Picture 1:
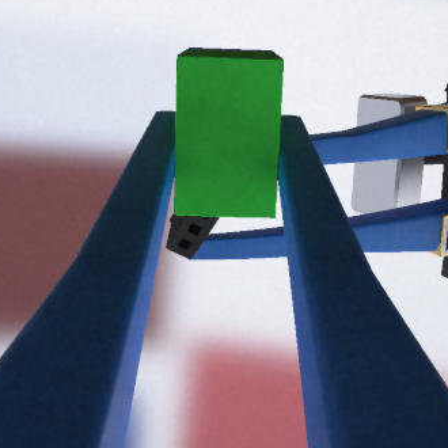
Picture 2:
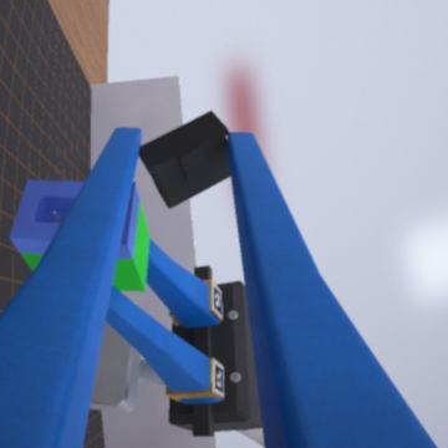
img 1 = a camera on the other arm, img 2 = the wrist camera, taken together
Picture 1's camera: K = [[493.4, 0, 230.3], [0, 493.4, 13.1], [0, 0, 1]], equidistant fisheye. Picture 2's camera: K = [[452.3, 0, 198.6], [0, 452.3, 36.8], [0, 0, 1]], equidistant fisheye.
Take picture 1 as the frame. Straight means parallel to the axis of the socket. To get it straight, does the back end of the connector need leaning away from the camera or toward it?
Away from the camera
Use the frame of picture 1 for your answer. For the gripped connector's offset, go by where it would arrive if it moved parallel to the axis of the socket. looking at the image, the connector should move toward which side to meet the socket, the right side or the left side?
the right side
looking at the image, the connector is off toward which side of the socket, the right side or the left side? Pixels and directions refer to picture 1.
the left side
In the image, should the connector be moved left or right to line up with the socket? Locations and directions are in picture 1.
Right
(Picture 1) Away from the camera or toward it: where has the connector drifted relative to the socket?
Away from it
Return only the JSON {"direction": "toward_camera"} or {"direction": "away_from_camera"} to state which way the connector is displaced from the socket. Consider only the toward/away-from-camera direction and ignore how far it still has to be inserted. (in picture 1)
{"direction": "away_from_camera"}
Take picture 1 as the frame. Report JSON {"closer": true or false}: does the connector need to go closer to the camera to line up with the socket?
{"closer": true}
